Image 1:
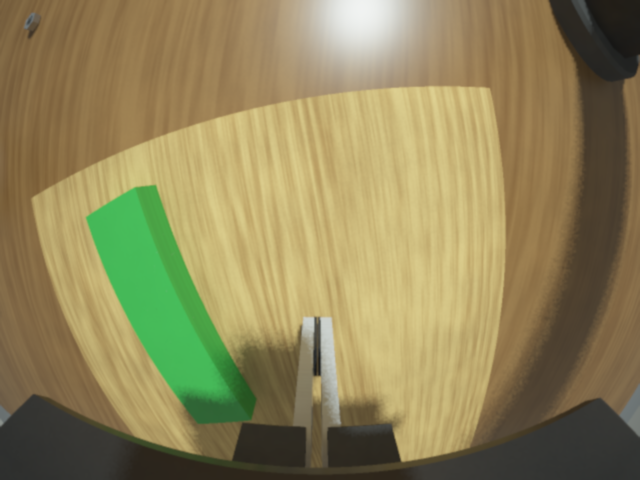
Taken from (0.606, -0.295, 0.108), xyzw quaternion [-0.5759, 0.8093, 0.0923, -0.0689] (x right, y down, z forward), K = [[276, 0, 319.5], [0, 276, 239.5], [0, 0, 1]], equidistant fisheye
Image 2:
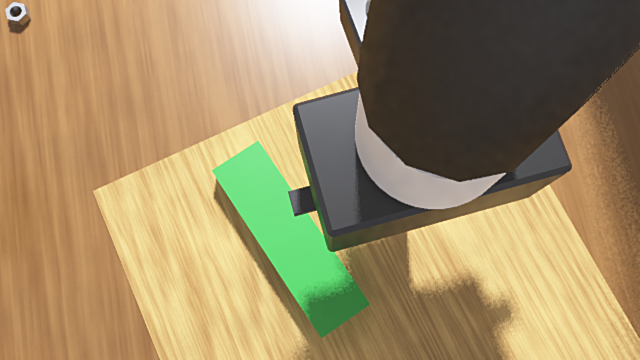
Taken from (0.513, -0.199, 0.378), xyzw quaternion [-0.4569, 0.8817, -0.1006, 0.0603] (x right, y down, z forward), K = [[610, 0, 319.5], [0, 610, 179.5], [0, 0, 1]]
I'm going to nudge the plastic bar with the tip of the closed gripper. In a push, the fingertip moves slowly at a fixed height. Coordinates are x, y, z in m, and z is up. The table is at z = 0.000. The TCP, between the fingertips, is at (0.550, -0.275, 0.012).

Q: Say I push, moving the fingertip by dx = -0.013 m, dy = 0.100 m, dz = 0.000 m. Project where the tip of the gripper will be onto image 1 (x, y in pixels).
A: (153, 386)

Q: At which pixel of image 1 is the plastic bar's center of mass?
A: (170, 322)

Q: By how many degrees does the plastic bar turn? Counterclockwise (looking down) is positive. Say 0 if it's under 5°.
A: -46

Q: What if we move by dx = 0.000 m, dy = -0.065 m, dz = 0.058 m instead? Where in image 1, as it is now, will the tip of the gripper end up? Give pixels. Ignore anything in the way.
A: (561, 354)

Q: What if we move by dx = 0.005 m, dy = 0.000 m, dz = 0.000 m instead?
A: (312, 319)

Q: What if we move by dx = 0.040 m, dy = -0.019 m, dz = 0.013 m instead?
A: (332, 229)
